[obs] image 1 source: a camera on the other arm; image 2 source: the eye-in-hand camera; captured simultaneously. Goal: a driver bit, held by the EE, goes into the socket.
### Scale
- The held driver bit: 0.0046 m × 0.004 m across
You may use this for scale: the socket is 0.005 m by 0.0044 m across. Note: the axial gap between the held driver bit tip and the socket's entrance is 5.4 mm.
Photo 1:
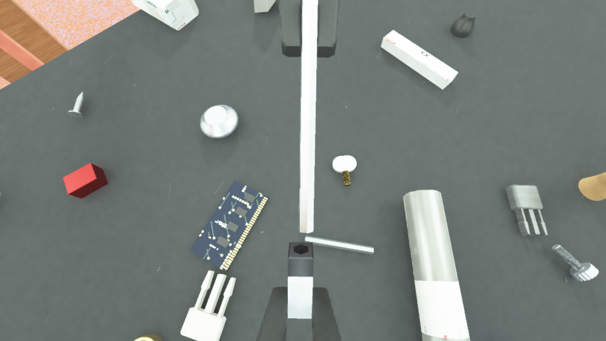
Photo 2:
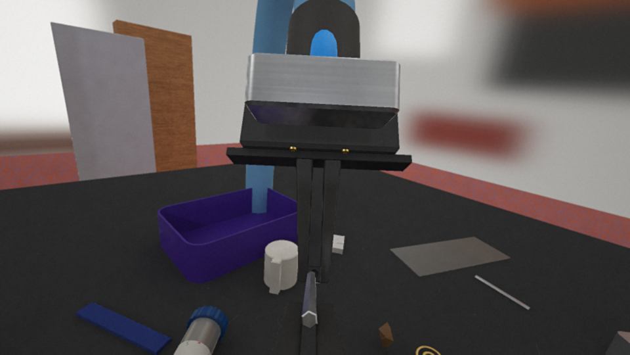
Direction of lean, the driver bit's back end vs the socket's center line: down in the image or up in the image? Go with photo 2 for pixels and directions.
Down
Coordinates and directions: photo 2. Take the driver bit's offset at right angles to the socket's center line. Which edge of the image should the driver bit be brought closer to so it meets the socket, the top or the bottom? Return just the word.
top
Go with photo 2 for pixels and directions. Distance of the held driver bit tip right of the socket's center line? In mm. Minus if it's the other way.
-1
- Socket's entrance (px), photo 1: (300, 249)
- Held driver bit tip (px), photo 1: (305, 231)
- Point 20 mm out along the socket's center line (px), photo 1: (302, 186)
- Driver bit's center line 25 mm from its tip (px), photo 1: (307, 146)
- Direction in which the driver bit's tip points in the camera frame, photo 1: [-0.01, 0.99, 0.10]
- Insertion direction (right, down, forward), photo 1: [-0.02, 0.95, 0.31]
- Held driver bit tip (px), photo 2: (311, 275)
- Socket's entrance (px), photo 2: (314, 274)
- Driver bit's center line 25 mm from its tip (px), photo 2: (310, 286)
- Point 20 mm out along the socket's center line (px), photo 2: (314, 271)
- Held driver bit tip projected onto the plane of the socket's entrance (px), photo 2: (311, 275)
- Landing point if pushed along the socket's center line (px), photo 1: (305, 247)
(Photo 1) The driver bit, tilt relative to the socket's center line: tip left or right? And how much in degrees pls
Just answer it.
0 deg
